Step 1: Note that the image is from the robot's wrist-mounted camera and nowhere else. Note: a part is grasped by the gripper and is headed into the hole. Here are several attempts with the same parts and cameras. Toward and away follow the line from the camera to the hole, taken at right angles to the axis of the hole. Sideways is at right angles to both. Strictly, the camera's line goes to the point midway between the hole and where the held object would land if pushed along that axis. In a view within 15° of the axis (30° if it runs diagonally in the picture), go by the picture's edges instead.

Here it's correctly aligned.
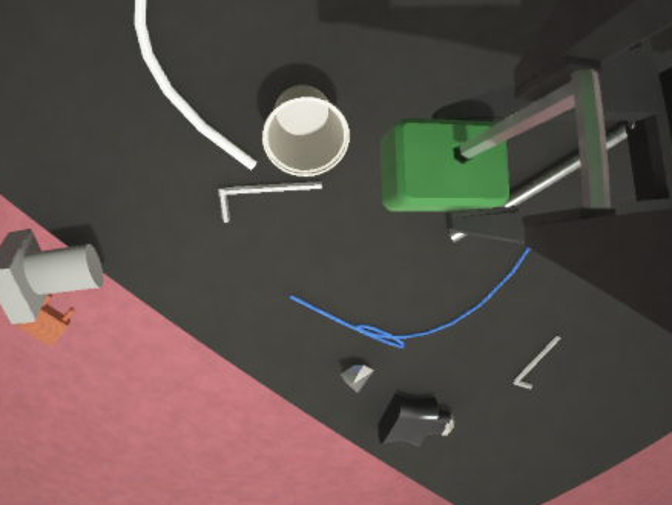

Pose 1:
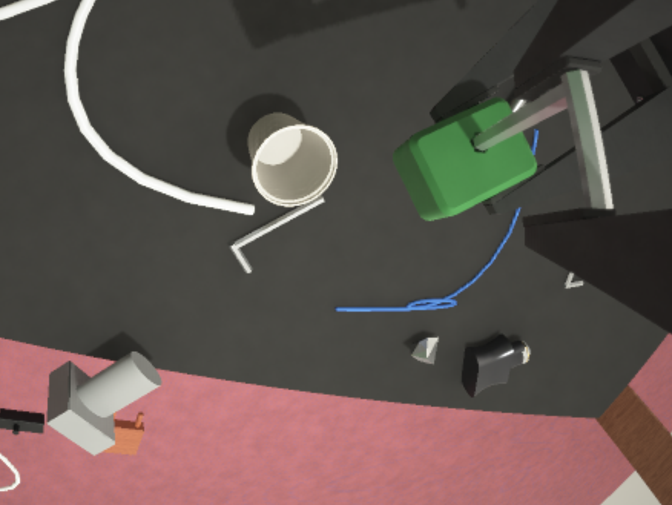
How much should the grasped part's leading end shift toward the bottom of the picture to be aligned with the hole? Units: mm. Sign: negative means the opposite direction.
0.0
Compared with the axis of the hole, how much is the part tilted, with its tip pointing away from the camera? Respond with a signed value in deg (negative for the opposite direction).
+6
